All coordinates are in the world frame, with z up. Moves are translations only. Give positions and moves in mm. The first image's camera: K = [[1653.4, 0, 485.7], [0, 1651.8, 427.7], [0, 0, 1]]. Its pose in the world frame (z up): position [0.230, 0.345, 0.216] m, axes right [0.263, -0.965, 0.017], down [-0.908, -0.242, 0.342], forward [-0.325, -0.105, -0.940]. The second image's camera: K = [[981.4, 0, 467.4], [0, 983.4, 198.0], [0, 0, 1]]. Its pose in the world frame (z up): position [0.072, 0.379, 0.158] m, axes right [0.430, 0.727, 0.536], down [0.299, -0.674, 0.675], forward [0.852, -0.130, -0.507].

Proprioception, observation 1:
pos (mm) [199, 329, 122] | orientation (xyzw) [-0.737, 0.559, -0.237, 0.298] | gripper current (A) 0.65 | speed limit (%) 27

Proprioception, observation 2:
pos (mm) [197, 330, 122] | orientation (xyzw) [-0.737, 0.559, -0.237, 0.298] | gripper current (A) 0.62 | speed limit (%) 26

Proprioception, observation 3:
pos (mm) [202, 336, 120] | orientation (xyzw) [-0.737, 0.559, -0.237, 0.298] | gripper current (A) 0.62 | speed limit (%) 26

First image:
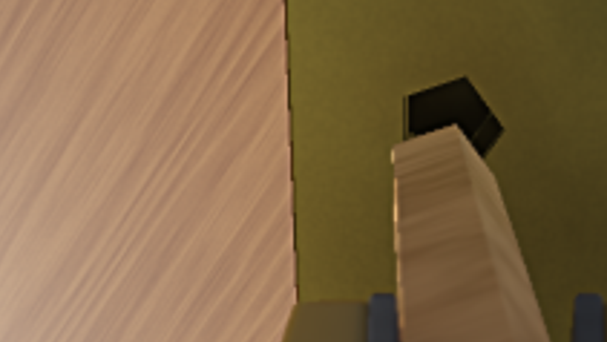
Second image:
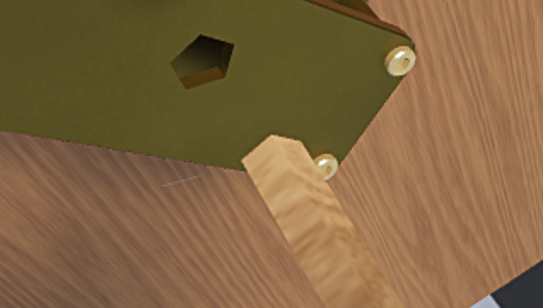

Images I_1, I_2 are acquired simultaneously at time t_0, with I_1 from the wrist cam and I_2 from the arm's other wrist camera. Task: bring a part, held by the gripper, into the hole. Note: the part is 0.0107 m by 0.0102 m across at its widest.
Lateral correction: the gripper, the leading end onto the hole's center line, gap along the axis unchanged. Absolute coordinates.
[202, 335, 120]
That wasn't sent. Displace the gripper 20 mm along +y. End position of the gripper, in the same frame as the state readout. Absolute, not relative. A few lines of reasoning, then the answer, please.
Now at [202, 336, 120]
Move by [0, 20, 0]
x: 202 + 0 = 202
y: 336 + 20 = 356
z: 120 + 0 = 120
=> [202, 356, 120]
